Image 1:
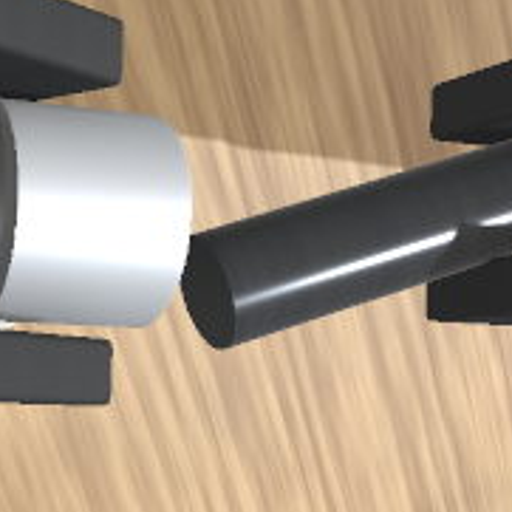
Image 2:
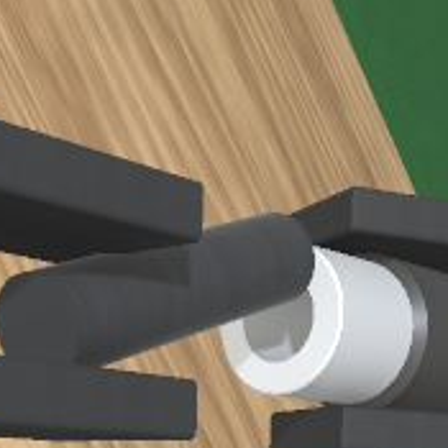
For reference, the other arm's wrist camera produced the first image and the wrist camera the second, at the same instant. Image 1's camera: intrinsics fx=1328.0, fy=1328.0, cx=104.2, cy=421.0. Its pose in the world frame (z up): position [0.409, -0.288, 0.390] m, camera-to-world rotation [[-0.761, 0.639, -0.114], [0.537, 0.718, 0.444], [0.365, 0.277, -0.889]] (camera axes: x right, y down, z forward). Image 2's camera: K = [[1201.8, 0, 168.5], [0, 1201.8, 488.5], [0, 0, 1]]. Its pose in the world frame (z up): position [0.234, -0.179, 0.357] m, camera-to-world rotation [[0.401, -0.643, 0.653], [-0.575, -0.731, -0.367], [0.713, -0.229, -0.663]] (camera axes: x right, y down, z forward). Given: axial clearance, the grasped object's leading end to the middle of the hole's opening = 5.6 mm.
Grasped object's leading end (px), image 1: [205, 292]
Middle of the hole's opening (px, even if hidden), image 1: [146, 223]
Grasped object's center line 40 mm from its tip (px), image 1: [500, 200]
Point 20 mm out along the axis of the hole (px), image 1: [302, 235]
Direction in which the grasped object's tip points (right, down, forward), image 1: [-0.90, 0.31, -0.31]
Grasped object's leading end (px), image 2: [276, 258]
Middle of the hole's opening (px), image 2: [277, 318]
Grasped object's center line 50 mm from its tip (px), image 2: [35, 329]
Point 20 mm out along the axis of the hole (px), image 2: [188, 299]
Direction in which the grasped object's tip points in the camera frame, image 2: [0.62, -0.30, 0.73]
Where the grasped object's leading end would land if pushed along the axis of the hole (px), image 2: [299, 264]
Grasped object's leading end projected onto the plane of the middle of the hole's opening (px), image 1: [159, 290]
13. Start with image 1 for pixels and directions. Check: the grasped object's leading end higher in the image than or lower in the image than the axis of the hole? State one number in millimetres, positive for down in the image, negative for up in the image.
7.2
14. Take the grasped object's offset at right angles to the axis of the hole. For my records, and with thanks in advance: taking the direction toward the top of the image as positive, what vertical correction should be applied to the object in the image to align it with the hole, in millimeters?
+7.2 mm
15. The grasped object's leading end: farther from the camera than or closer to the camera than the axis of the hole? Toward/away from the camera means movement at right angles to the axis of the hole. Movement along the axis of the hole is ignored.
Closer
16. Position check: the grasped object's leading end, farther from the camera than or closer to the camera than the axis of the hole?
Closer
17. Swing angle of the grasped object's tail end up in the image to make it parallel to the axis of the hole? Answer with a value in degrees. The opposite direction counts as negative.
-19
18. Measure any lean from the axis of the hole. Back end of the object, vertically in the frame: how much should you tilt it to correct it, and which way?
19°, down
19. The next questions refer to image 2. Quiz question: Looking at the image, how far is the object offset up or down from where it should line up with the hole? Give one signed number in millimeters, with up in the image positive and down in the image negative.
+8.4 mm
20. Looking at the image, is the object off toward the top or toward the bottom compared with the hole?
It's off toward the top of the image.
